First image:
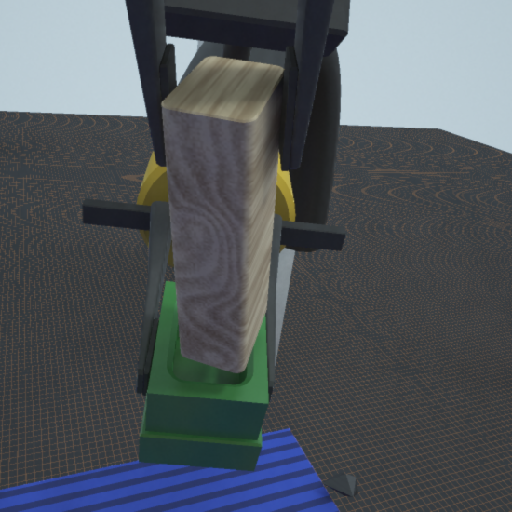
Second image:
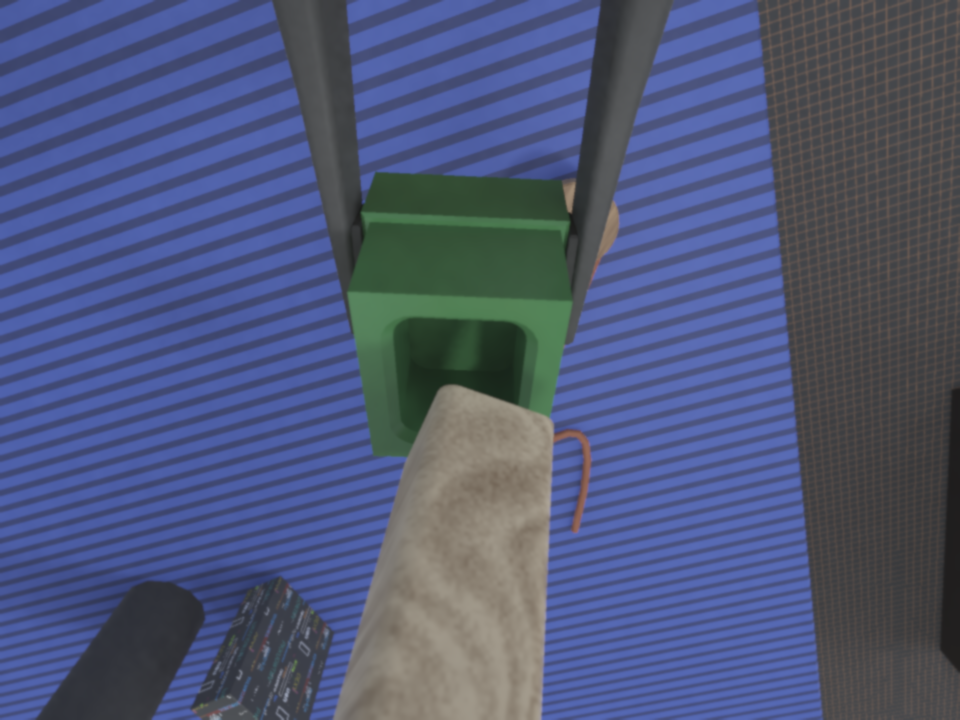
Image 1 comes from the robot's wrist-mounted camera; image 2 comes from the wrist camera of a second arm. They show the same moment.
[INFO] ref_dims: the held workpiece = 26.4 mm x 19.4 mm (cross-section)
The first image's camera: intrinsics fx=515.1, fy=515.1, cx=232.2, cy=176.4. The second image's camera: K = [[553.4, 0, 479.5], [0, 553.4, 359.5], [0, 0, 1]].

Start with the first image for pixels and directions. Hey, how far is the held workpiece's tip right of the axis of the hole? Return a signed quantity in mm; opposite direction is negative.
+3.5

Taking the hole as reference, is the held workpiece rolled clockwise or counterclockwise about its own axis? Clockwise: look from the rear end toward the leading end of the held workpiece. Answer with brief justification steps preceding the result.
Across its leading end, its midline runs from (195, 320) to (256, 338)
Matched to the hole, that would run from (192, 328) to (257, 329)
So it's rolled about 18° clockwise
So: Clockwise

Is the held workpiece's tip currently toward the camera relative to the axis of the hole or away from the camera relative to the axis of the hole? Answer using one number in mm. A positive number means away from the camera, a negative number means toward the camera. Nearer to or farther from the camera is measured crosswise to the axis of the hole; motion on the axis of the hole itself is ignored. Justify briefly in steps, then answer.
The first image: leading end at (225, 328), hole at (212, 336)
The second image: leading end at (474, 446), hole at (458, 389)
Let g be the gap along the axis, d the offset away from the first image's camera, and s the offset to the right in the first image
s ≈ 3.5 mm
In the first image it looks 2.7 mm out along the axis: 0.6 g + 0.8 d - 0.01 s = 2.7
In the second image it looks 9.5 mm out along the axis: 0.73 g - 0.68 d + 0.05 s = 9.5
Solving: g = 9.4 mm, d = -3.6 mm
So: -3.6

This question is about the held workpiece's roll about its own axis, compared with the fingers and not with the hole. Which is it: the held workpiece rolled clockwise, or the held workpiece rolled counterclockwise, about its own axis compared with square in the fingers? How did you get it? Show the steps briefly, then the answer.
Across its leading end, its midline runs from (195, 320) to (256, 338)
Square in the fingers, that would run from (192, 328) to (257, 329)
So it's rolled about 18° clockwise
So: Clockwise

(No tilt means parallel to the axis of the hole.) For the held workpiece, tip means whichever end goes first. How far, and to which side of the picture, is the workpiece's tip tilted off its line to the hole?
6° to the right

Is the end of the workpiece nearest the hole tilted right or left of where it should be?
right
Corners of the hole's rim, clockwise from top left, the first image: (181, 296), (247, 302), (247, 382), (171, 375)
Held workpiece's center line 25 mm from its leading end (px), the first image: (225, 269)
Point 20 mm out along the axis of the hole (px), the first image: (219, 294)
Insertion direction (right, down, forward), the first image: [-0.12, 0.80, 0.59]
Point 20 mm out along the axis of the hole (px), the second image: (452, 485)
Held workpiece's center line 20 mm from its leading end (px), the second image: (455, 555)
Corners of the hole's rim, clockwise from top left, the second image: (389, 323), (529, 329), (514, 443), (400, 438)
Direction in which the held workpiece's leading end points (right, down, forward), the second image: [0.13, -0.68, 0.72]
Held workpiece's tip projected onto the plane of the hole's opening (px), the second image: (475, 404)
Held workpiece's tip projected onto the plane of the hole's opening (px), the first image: (221, 348)
